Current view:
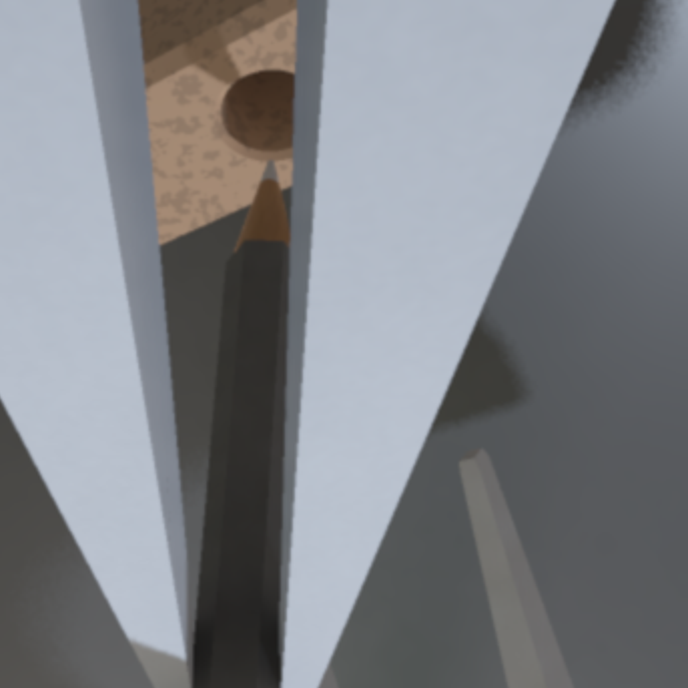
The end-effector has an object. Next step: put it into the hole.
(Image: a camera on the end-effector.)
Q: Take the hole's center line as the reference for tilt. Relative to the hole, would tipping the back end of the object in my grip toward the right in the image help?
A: Yes
